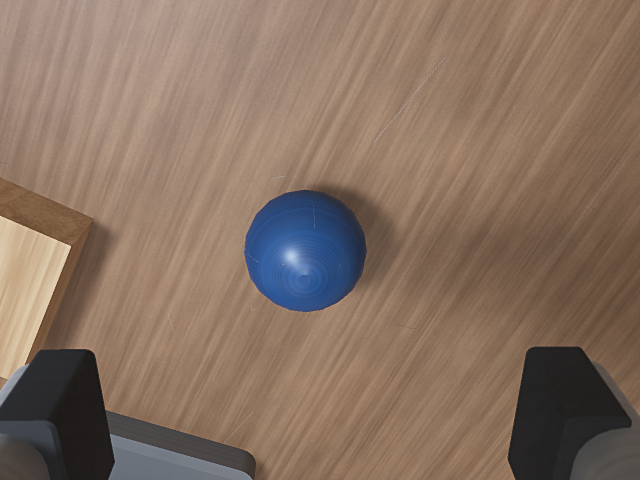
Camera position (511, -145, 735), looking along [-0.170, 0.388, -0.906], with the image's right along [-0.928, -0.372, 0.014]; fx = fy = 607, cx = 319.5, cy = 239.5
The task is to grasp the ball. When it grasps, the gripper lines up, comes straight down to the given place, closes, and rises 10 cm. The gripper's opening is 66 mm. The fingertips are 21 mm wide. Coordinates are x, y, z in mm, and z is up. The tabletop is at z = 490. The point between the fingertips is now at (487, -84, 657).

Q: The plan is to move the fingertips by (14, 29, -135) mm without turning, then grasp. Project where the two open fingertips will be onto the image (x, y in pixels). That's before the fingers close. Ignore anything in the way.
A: (160, 211) and (335, 211)

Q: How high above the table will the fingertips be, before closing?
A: 32 mm

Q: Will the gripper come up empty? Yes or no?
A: Yes
